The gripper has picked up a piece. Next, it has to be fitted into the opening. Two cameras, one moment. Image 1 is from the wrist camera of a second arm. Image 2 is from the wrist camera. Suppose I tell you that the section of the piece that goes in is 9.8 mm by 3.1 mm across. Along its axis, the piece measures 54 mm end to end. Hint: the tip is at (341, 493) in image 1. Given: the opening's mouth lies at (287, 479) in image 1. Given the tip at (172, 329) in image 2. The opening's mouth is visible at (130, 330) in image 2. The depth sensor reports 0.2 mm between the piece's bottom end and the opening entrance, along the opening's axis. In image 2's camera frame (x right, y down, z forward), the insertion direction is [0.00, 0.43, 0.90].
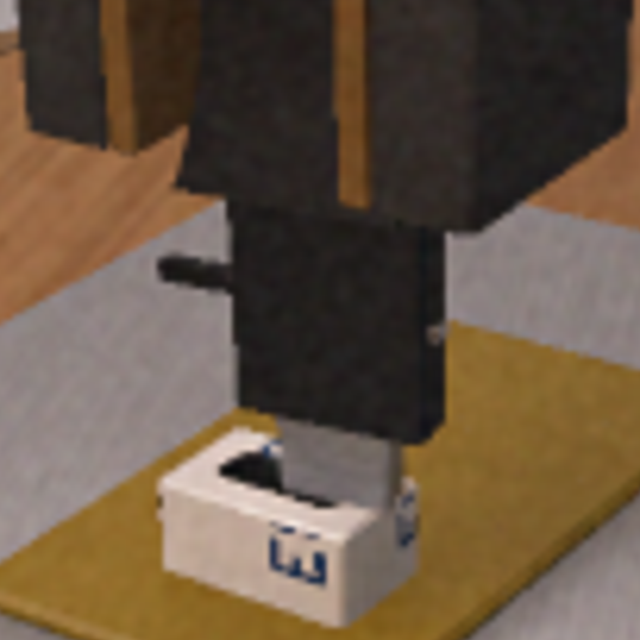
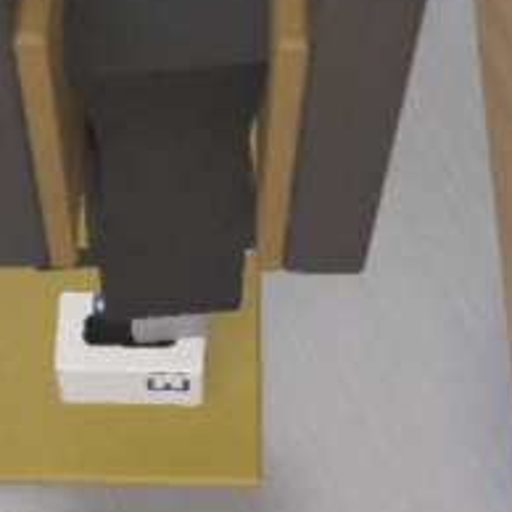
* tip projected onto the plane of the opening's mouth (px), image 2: (172, 330)
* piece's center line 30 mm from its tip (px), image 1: (332, 135)
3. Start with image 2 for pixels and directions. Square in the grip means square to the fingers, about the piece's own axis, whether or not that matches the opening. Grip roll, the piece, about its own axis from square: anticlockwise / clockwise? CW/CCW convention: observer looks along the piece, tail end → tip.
anticlockwise
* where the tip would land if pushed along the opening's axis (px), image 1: (341, 495)
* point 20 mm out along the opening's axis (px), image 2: (123, 229)
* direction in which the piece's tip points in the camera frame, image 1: [0.07, 0.83, 0.55]
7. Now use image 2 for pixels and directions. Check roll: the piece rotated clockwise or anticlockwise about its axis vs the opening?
anticlockwise
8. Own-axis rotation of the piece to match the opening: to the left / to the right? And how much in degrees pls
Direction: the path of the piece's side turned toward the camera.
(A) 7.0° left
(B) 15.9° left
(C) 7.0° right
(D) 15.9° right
A
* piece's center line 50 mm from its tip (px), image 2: (167, 29)
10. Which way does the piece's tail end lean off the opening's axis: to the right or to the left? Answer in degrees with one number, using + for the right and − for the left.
-0.1
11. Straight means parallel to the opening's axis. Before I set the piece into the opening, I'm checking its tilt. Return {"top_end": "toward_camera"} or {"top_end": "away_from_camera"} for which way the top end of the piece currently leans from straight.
{"top_end": "toward_camera"}
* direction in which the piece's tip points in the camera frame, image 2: [0.00, 0.40, 0.92]
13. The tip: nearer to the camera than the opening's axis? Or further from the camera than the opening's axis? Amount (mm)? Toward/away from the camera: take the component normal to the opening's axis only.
0 mm
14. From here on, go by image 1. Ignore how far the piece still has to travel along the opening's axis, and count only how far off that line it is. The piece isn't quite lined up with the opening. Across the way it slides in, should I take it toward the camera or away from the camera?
away
